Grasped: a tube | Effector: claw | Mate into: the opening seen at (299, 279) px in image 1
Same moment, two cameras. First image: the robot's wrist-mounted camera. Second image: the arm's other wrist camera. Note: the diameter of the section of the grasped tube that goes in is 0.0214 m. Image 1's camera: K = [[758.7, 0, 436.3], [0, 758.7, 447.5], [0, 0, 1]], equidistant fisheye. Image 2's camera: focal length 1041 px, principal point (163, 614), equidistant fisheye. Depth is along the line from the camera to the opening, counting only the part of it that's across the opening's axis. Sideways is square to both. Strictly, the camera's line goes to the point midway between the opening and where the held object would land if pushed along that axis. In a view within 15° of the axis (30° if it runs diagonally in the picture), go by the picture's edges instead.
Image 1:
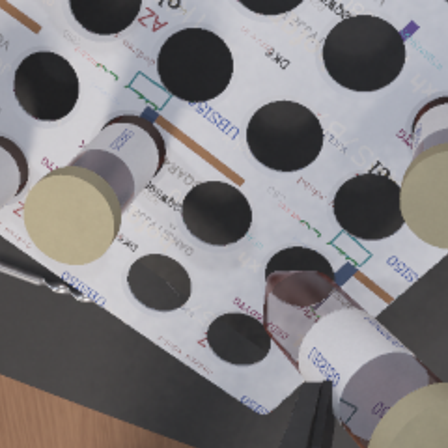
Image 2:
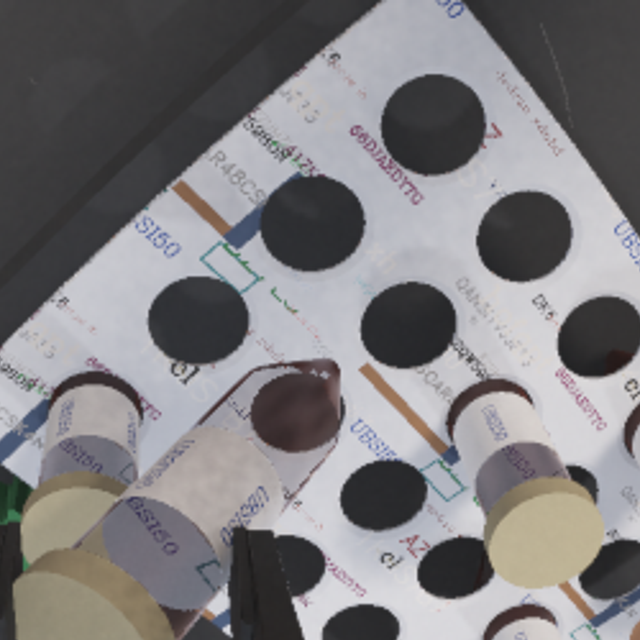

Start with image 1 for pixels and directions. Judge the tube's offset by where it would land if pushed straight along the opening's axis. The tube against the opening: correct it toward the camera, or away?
away
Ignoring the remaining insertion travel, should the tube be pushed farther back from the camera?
Yes.
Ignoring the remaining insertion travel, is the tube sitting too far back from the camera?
No.
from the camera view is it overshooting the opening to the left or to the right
to the left
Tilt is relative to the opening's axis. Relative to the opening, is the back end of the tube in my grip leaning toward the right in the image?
Yes
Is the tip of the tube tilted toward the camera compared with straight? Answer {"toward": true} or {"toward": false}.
{"toward": false}
